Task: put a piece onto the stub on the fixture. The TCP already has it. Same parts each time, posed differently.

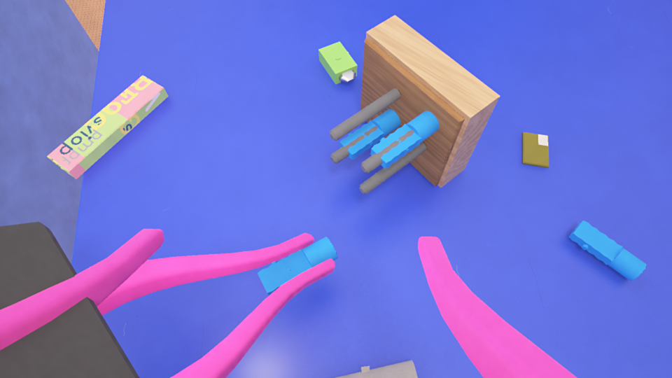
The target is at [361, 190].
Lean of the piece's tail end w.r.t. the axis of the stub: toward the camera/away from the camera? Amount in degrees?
Away, 1.9°

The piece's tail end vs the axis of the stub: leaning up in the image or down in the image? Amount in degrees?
Up, 8.6°

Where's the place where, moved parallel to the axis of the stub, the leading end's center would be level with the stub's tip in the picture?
[383, 208]

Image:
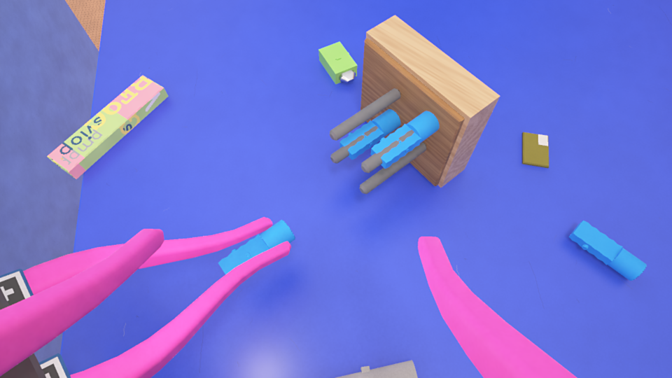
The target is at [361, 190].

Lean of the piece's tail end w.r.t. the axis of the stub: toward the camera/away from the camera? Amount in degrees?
Away, 1.5°

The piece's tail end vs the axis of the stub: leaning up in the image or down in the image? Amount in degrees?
Up, 0.9°

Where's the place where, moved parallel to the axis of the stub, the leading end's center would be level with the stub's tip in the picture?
[356, 180]

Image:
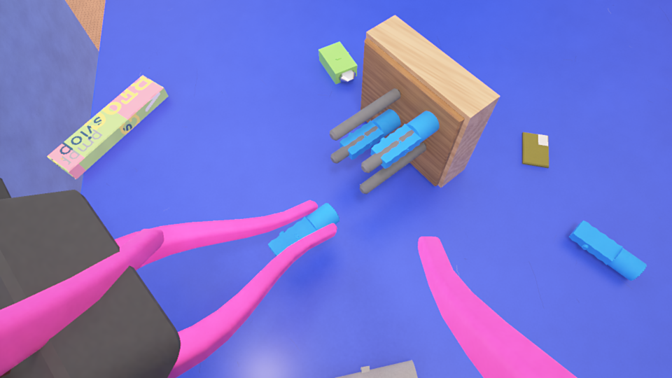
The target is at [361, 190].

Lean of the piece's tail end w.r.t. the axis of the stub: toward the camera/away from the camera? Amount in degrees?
0.0°

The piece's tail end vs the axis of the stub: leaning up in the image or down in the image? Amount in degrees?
0.0°

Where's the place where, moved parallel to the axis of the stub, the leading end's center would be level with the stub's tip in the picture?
[361, 190]

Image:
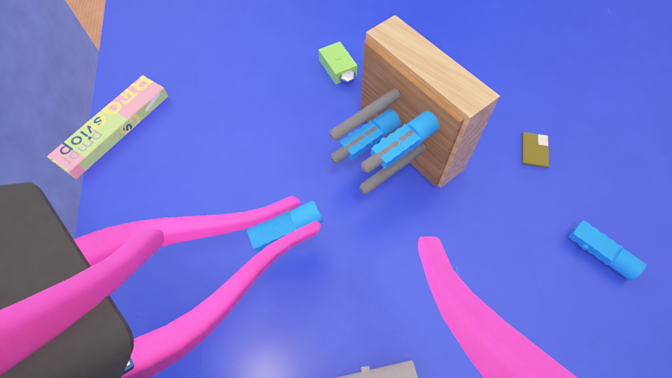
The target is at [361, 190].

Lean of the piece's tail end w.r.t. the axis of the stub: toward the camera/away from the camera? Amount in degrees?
Away, 12.6°

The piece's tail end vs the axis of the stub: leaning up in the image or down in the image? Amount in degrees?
Up, 12.0°

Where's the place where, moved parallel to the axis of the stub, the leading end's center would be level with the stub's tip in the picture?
[358, 182]

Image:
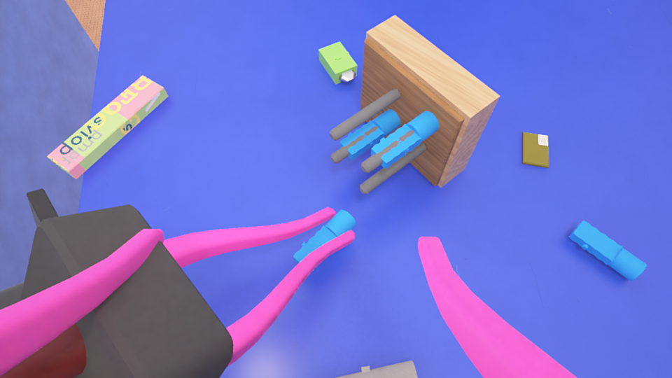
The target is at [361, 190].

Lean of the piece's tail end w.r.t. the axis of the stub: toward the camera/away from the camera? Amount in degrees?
Toward, 2.8°

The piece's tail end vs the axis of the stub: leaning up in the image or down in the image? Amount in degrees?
Down, 7.8°

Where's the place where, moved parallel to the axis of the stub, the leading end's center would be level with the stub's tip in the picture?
[365, 204]

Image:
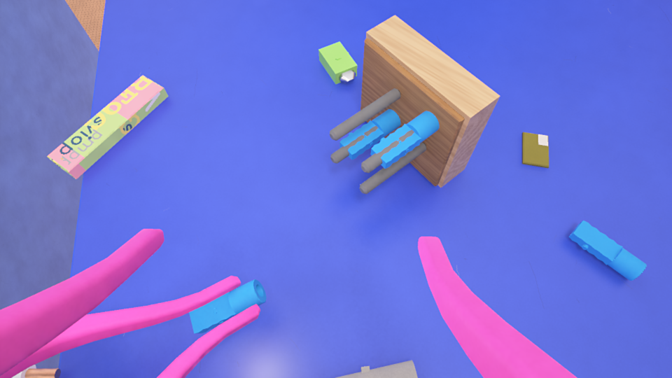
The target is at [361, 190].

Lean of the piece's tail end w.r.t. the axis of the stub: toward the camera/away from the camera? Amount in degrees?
Away, 23.9°

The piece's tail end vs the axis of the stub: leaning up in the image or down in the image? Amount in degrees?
Up, 9.9°

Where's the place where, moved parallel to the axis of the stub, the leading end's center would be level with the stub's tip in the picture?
[375, 203]

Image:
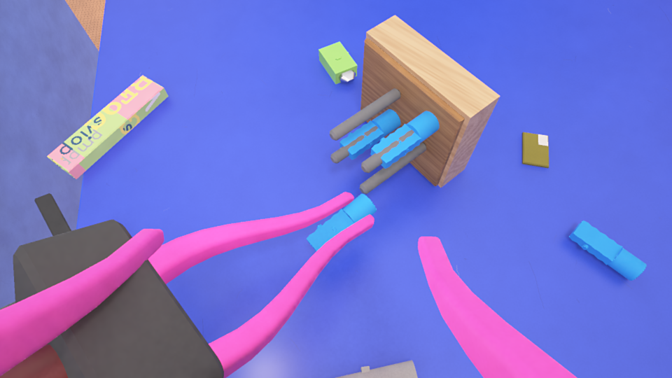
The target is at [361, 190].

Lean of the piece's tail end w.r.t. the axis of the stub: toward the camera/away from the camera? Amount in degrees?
Away, 5.9°

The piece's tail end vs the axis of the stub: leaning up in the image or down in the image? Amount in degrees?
Down, 2.8°

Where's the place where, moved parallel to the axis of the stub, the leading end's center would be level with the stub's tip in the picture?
[373, 198]

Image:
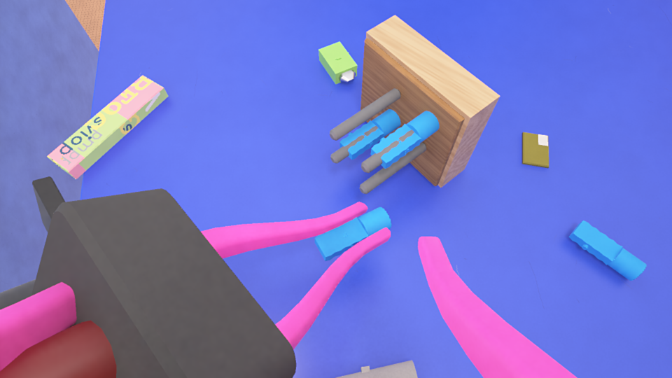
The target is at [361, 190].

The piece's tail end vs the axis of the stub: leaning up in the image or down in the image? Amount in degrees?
Up, 10.8°

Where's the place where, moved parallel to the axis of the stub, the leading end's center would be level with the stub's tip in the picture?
[390, 213]
